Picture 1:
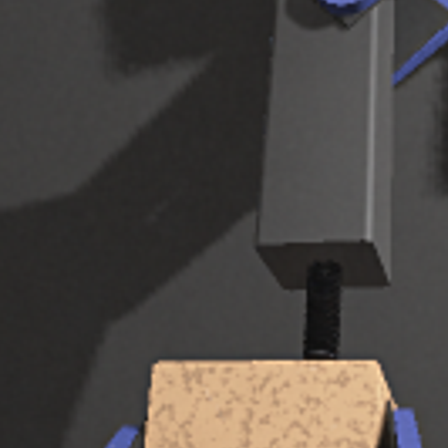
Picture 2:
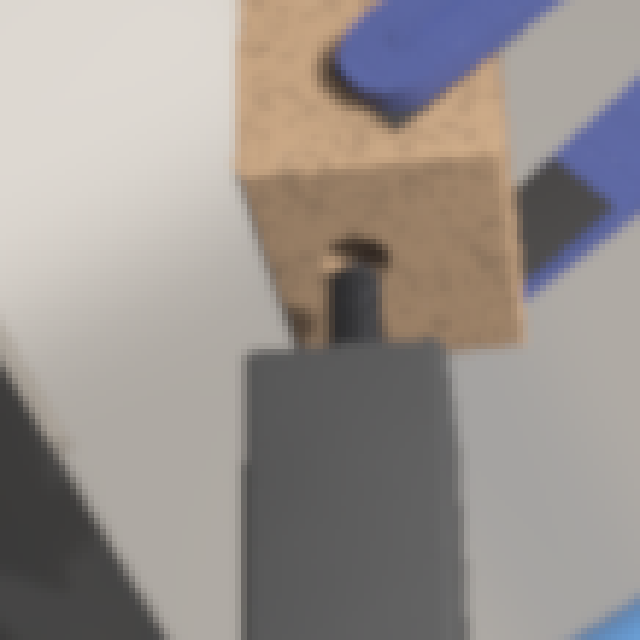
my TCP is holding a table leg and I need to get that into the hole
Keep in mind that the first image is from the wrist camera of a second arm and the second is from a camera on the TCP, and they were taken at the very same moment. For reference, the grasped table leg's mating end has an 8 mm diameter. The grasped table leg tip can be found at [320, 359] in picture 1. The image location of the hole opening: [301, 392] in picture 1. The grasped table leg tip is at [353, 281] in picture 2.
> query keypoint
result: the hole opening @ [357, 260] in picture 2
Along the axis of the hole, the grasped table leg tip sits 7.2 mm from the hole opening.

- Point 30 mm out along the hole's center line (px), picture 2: [361, 427]

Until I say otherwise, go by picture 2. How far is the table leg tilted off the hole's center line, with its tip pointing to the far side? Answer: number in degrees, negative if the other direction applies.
0.0
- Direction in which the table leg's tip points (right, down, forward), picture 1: [-0.02, 0.95, -0.30]
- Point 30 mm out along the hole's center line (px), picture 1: [308, 263]
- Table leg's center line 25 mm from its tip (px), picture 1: [325, 253]

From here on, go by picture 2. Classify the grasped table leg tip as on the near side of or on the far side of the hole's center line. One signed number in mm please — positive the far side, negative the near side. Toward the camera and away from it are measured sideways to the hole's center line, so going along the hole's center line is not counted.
-3.7
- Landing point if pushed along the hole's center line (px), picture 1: [319, 391]
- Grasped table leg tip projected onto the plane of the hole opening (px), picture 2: [352, 242]
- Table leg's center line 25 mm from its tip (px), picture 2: [357, 424]

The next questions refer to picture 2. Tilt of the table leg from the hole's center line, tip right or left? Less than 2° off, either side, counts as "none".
none

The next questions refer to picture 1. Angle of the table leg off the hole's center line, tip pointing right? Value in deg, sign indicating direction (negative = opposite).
0.0
